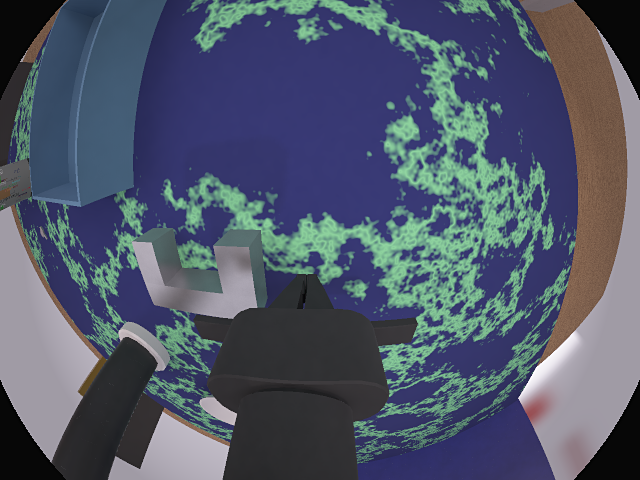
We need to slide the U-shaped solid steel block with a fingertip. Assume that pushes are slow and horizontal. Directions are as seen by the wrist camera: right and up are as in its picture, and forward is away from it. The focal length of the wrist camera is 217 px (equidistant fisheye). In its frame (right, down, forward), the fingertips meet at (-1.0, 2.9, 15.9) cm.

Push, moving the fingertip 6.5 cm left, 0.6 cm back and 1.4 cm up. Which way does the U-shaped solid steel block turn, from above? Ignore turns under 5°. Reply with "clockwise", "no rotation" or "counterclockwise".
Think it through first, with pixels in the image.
The push goes from (307, 278) to (221, 259).
In the image, it goes mostly left.
The center of mass is at (199, 278).
The push's line passes above the center of mass.
Pushing left, above the center of mass, turns it counterclockwise.
Answer: counterclockwise
